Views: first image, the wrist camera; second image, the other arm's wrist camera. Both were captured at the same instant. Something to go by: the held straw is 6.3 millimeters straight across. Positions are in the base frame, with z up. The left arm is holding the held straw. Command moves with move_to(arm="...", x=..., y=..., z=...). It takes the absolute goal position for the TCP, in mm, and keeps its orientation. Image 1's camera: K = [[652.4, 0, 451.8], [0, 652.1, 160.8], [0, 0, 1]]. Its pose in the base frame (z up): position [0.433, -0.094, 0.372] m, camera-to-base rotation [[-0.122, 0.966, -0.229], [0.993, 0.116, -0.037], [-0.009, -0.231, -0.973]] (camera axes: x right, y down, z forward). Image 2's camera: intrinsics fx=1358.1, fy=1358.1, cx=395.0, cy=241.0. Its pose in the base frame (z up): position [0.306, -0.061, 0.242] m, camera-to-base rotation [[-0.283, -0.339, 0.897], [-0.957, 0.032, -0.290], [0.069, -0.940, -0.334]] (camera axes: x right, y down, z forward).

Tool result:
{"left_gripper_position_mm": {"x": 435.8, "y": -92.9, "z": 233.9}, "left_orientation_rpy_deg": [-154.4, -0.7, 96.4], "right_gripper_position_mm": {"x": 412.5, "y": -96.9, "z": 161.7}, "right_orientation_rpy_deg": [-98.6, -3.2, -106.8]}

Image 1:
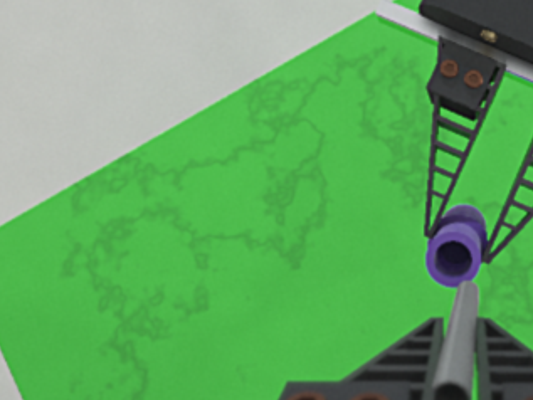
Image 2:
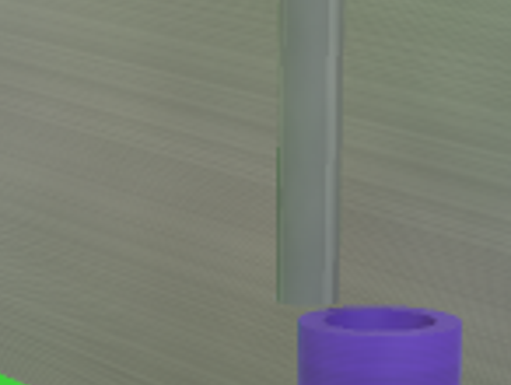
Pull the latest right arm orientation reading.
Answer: [-98.6, -3.2, -106.8]
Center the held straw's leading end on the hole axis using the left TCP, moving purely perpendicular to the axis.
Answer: move_to(arm="left", x=427.9, y=-98.0, z=235.6)
